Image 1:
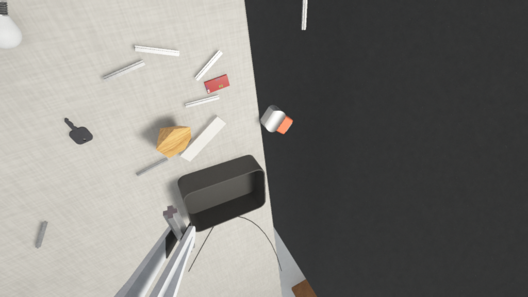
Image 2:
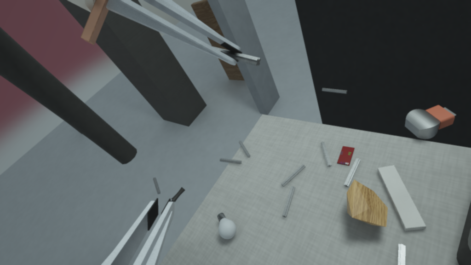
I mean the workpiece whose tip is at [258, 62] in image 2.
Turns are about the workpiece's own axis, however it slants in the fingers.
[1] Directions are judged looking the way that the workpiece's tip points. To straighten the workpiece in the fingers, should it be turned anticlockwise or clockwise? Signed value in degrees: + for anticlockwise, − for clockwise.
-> -17
